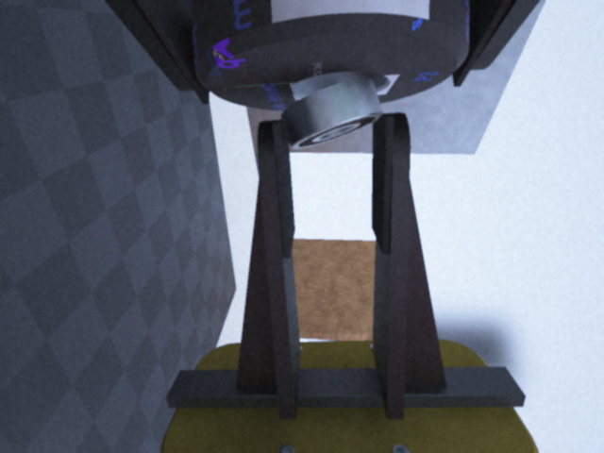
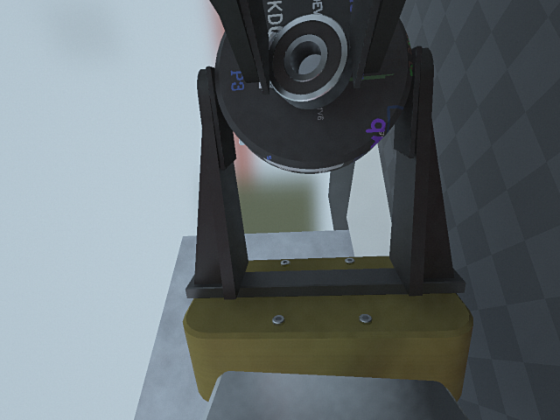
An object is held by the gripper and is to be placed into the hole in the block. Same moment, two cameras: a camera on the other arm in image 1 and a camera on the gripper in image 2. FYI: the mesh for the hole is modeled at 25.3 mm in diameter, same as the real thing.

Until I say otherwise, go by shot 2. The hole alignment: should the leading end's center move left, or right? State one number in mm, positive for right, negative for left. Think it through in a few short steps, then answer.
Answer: Leading end at [313, 69], hole at [300, 59]
Gap along the axis ≈ 4.5 mm
Pushed straight in, it lands at [312, 75]
Its miss has a component of 12.2 px right
Scale that way ≈ 3.03 px/mm
Offset = 12.2 / 3.03 = 4.0 mm
Answer: -4.0
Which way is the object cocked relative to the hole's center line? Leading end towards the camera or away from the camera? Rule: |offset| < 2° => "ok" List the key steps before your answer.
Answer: Leading end at [313, 69]
10 mm back along its center line: [303, 55]
If it were straight, that would be at [313, 53]
The difference has a component of 0.3 px towards the camera
At about 3.51 px/mm, that's 0.3 / 3.51 = 0.1 mm
Its rear end leans asin(0.1 / 10) = 1° that way, so its leading end points away from the camera
Answer: ok
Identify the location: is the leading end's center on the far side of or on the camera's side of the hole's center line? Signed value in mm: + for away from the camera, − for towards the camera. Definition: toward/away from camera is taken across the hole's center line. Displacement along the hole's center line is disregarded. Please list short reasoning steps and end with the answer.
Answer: Shot 2: leading end at [313, 69], hole at [300, 59]
Shot 1: leading end at [326, 101], hole at [339, 88]
Let g be the gap along the axis, d the offset away from shot 2's camera, and s the offset to the right in shot 2
s ≈ 4.0 mm
In shot 2 it looks -3.2 mm out along the axis: 0.44 g + 0.9 d - 0.04 s = -3.2
In shot 1 it looks 2.9 mm out along the axis: 0.97 g + 0.25 d - 0.02 s = 2.9
Solving: g = 4.5 mm, d = -5.6 mm
Answer: -5.6
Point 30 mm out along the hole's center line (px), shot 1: [343, 198]
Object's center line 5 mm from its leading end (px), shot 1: [332, 120]
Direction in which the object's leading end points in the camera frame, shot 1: [-0.32, -0.94, -0.10]
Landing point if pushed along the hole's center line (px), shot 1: [325, 82]
